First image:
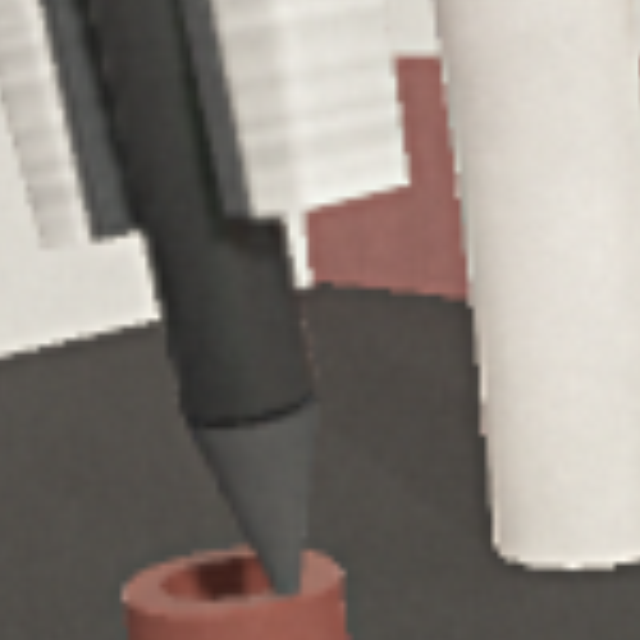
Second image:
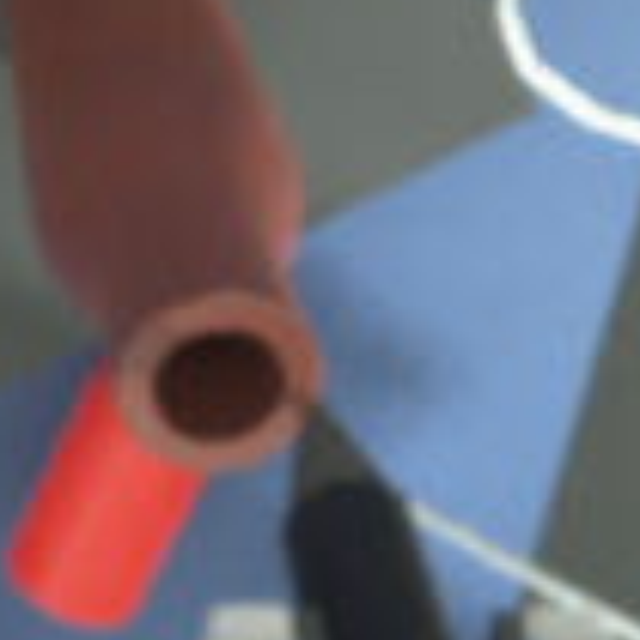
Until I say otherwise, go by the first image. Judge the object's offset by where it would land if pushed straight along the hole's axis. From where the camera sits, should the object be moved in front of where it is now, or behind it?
behind
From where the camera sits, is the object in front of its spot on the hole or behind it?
in front
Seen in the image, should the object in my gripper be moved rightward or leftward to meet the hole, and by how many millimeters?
Leftward, 4.9 mm
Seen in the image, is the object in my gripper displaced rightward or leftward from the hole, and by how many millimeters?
Rightward, 4.9 mm
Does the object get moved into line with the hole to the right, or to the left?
left
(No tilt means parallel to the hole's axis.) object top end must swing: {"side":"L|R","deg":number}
{"side":"R","deg":5.1}
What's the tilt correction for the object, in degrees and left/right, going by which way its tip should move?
5.1° left
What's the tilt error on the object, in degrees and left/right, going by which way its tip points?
5.1° right
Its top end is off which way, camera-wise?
Toward the camera.
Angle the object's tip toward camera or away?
toward
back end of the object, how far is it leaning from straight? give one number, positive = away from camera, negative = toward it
-3.5°
